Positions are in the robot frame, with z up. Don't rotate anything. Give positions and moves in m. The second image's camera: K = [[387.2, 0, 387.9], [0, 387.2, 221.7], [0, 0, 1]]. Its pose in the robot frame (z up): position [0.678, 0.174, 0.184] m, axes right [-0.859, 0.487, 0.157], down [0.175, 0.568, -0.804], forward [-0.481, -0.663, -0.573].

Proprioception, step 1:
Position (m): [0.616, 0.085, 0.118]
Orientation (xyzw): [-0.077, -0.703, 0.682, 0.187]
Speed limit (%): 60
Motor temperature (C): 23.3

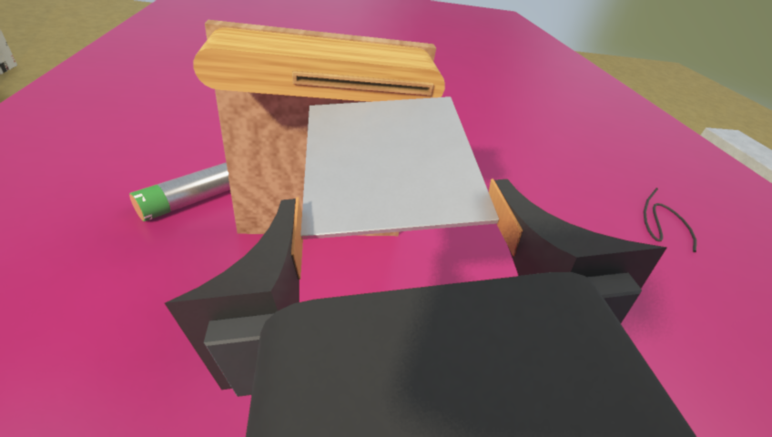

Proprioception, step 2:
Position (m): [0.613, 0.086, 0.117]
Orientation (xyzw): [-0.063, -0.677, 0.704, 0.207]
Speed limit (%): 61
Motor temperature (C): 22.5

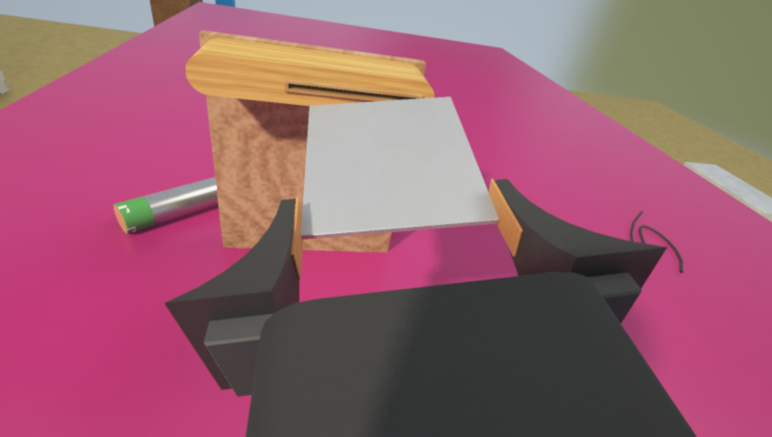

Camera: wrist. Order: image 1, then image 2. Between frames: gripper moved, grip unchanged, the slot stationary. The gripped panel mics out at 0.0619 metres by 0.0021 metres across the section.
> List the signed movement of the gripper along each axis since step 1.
[-0.003, 0.001, -0.001]
